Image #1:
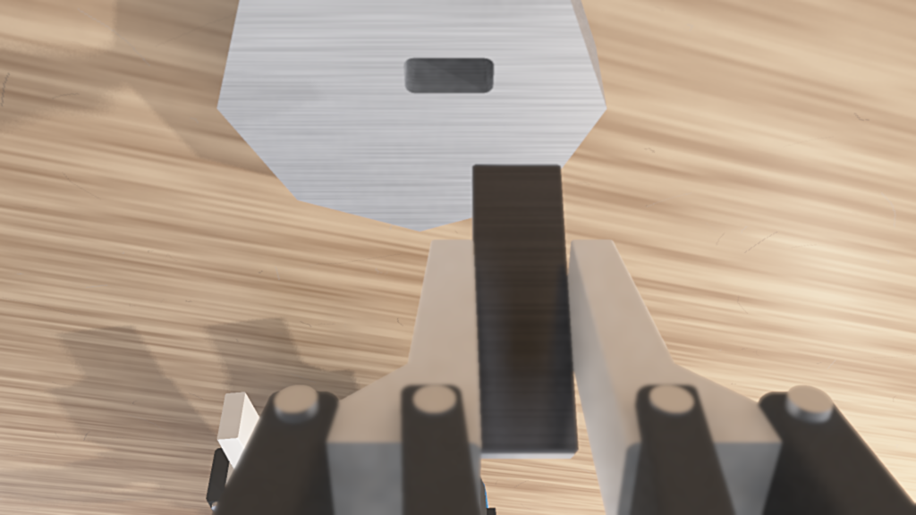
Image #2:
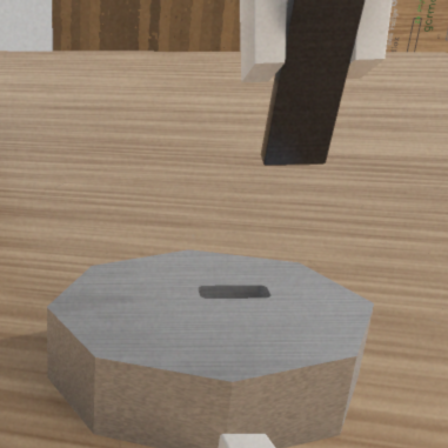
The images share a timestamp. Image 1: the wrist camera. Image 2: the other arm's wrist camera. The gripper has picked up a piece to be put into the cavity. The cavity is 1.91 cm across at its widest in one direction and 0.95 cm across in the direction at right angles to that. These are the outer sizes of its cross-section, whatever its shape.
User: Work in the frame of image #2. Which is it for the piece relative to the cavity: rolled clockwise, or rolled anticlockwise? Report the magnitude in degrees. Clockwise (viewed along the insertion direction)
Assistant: 0 degrees
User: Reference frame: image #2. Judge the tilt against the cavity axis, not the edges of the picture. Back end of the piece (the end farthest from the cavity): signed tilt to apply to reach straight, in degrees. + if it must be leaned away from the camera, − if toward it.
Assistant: 14°
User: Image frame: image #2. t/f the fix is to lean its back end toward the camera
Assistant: false
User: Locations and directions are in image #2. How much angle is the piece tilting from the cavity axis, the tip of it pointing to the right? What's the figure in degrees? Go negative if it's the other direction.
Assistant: -3
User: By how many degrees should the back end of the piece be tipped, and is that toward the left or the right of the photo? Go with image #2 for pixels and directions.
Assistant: 3°, toward the left.
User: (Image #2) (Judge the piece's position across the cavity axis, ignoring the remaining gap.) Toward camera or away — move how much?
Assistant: 8.6 mm toward the camera.
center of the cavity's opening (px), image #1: [449, 76]
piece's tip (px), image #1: [515, 171]
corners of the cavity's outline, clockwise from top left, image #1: [402, 57], [494, 57], [493, 93], [405, 93]
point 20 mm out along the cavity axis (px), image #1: [448, 142]
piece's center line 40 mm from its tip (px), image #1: [523, 391]
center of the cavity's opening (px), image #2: [233, 291]
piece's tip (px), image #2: [292, 160]
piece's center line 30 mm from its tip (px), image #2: [317, 40]
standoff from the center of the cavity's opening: 33.6 mm
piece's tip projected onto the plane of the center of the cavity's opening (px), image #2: [274, 282]
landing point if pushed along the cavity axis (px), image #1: [507, 52]
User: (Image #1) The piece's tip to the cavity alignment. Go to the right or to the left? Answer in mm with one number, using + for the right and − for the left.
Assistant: -12.4
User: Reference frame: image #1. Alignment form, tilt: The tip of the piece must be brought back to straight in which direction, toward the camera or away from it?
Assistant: The tip must be brought back 14° away from the camera.
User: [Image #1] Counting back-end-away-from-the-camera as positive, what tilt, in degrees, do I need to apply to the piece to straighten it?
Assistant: -14 degrees
